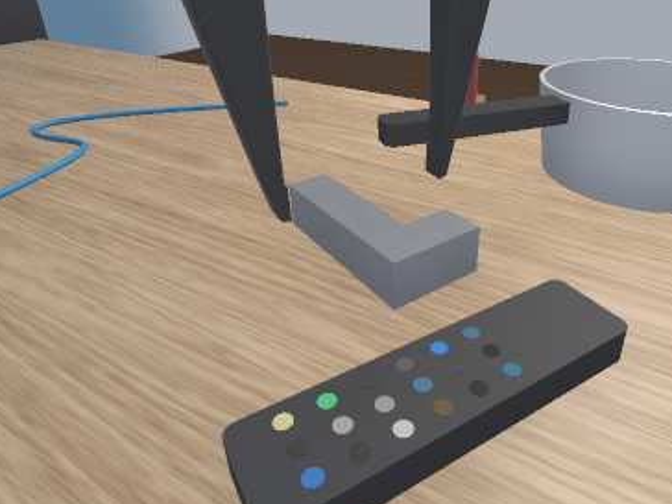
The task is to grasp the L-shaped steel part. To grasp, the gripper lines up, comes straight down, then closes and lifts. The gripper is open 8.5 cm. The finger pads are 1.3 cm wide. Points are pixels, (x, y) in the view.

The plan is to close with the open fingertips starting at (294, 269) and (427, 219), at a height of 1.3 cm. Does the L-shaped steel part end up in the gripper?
Yes
